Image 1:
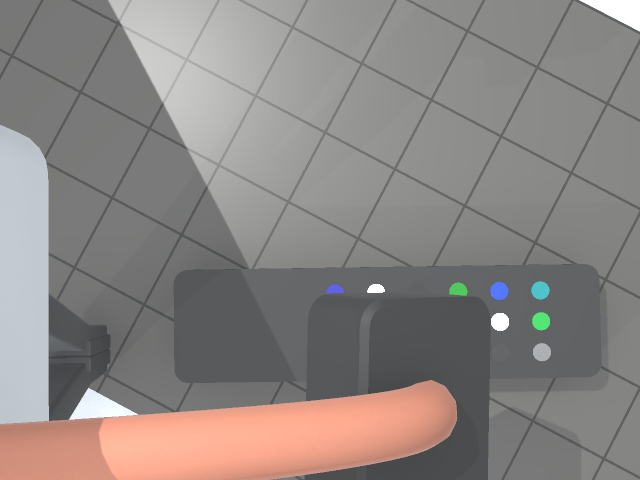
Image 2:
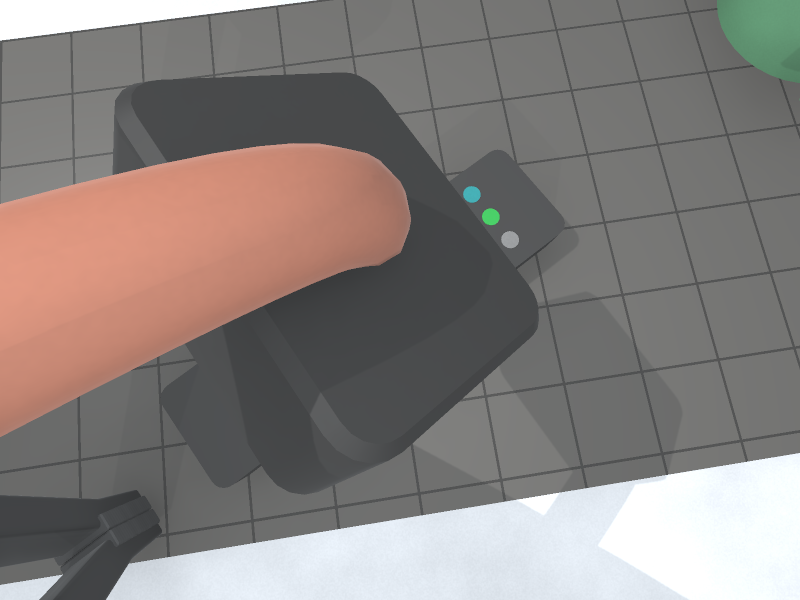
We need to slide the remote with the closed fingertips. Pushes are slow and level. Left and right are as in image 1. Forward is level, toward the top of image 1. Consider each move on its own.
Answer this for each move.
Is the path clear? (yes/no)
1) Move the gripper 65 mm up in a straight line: yes
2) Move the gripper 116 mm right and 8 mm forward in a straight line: no
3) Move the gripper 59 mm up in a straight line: yes
